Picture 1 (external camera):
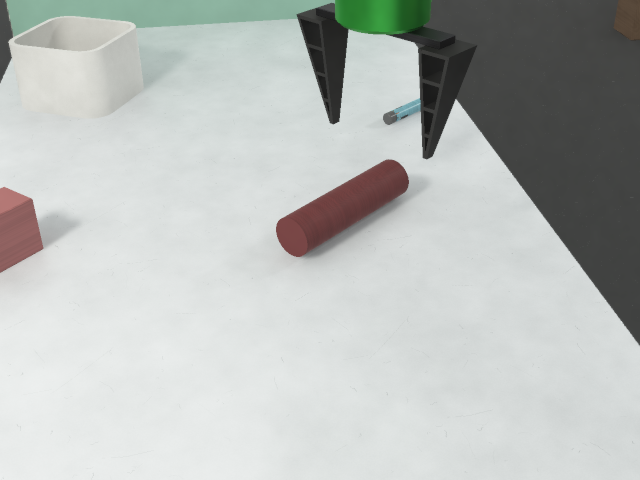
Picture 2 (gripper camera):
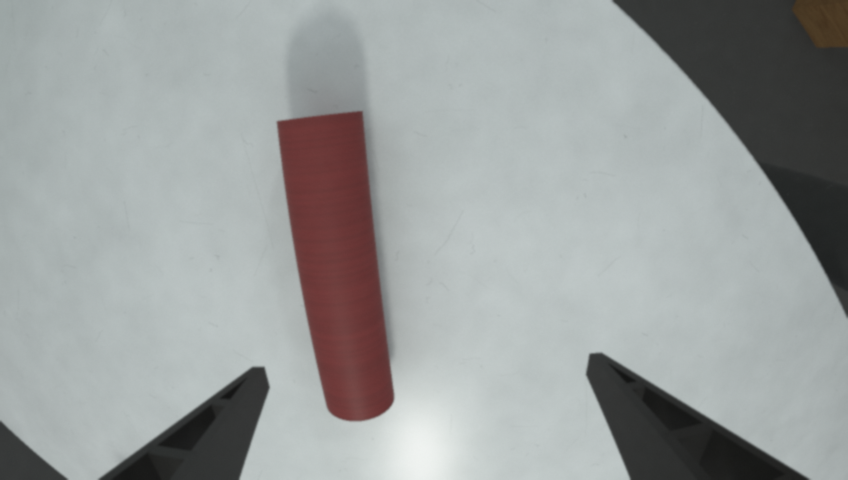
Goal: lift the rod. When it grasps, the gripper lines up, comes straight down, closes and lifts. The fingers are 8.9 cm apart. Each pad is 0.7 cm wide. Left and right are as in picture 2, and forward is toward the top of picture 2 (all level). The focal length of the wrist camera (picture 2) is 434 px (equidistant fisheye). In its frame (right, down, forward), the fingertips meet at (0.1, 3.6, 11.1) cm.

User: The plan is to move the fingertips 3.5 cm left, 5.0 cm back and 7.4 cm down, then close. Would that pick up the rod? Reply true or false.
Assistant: true
